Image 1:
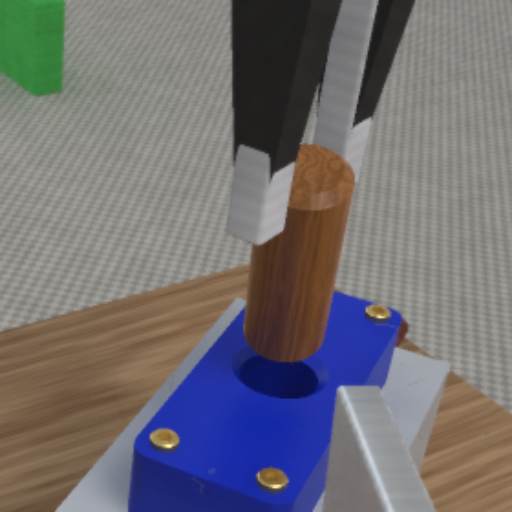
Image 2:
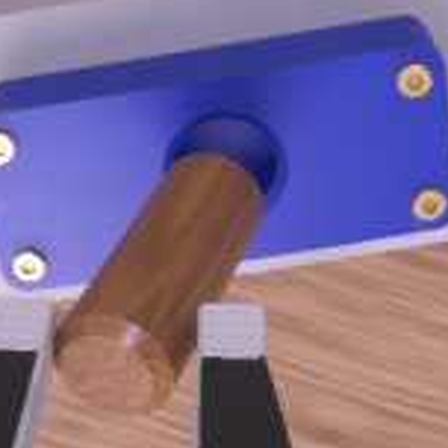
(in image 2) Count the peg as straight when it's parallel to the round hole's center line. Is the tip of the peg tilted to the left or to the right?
The tip is tilted to the right.

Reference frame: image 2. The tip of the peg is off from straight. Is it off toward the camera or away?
toward

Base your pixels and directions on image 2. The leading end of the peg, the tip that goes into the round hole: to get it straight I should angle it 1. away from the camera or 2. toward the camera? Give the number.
1

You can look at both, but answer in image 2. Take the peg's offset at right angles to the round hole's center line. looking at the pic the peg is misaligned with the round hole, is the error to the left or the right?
to the left
